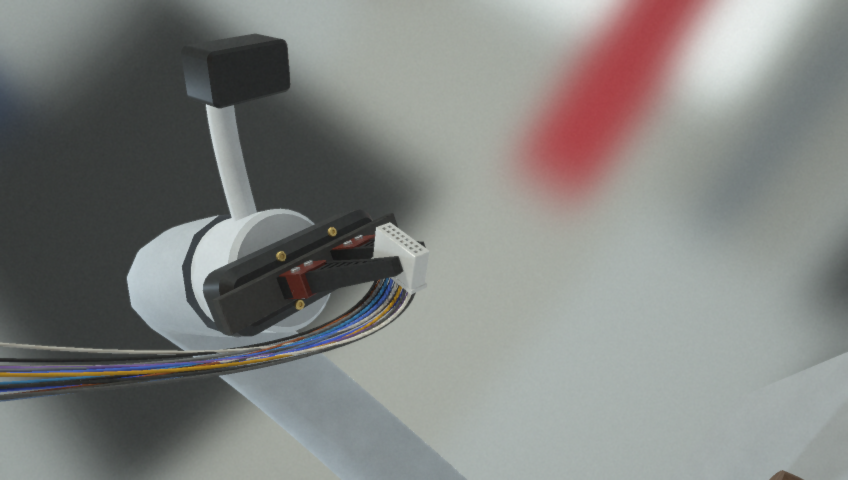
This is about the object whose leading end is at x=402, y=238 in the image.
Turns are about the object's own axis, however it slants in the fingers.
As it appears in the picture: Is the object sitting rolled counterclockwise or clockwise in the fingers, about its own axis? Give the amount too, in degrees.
clockwise, 9°

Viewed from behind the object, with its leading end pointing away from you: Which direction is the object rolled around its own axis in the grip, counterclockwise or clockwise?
counterclockwise

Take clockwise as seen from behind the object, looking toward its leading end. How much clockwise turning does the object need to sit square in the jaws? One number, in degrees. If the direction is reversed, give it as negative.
9
